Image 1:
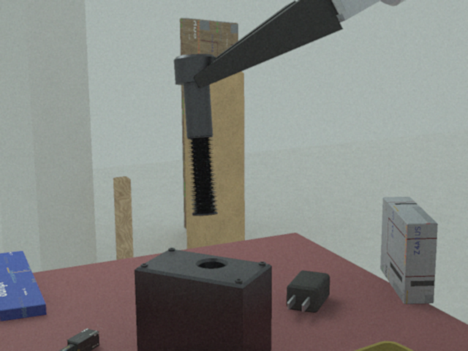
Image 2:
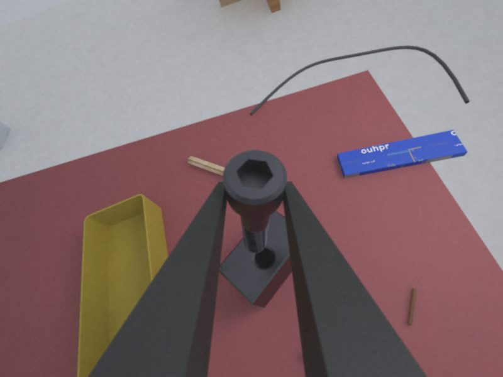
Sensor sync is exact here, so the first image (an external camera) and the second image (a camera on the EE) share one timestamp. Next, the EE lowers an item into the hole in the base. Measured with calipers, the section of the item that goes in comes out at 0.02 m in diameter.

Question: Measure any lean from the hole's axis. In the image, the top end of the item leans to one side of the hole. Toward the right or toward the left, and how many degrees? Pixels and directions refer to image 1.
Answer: Toward the left, 2.9°
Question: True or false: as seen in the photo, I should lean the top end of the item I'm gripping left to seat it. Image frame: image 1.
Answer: False
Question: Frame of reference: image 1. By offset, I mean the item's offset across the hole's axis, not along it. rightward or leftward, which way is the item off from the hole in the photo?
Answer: leftward
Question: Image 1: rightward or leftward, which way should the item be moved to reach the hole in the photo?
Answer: rightward
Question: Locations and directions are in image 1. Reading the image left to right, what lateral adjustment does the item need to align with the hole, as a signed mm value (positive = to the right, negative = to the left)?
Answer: +4.6 mm
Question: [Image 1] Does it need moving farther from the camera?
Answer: Yes.
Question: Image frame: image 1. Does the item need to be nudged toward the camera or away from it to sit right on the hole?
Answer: Away from it
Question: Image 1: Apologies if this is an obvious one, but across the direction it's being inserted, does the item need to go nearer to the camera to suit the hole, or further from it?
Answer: further
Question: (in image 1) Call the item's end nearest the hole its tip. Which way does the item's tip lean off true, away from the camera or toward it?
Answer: Toward
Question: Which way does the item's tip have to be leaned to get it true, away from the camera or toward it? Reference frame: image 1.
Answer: Away
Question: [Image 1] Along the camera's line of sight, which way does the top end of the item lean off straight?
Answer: Away from the camera
